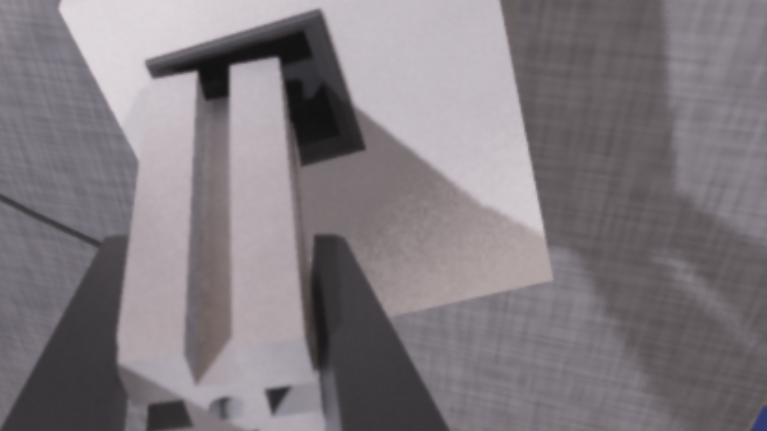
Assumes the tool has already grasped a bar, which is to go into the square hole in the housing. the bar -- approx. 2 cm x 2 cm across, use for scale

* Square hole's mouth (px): (259, 109)
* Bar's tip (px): (227, 120)
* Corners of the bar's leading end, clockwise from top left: (149, 80), (278, 57), (299, 157), (180, 176)
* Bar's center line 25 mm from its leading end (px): (227, 233)
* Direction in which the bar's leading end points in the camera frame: [0.00, -0.57, 0.82]
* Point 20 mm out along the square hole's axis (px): (263, 194)
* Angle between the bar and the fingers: 0.0 deg
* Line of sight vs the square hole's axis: 36.7 deg
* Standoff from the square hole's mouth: 2.4 mm
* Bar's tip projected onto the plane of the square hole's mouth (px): (227, 110)
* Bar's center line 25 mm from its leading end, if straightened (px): (227, 233)
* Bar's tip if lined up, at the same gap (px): (259, 118)
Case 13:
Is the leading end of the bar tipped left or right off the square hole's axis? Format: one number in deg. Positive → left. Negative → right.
0.0
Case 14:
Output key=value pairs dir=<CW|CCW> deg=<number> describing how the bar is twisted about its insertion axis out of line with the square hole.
dir=CW deg=7.2
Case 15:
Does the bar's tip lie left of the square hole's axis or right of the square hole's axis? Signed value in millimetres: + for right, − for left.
-5.2
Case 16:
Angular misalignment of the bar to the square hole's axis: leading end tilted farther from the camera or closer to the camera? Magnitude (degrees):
0.0 deg
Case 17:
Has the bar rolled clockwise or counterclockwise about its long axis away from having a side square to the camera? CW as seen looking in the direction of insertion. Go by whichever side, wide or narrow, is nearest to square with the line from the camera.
Counterclockwise
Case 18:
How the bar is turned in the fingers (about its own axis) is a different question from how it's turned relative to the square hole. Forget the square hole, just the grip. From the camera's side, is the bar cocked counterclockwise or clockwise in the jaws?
counterclockwise
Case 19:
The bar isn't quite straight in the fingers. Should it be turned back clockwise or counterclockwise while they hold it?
It should be turned back clockwise, 12.1 degrees.
